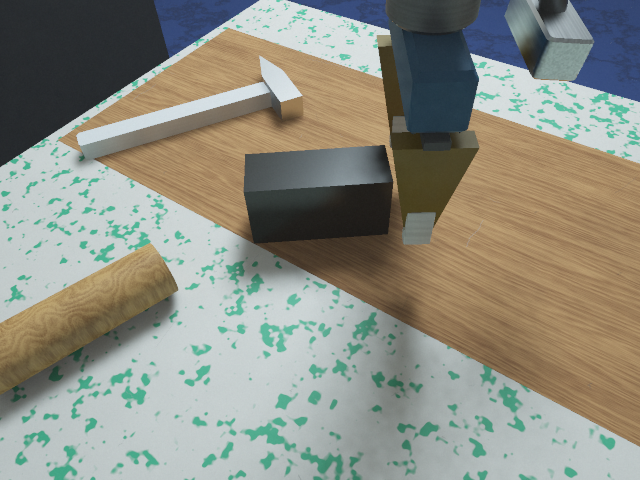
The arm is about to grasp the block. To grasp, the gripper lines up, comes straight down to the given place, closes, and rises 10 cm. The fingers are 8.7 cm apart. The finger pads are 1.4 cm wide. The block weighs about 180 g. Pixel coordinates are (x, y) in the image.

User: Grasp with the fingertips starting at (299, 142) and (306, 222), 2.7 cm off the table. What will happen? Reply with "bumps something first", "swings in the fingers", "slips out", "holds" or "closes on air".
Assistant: holds
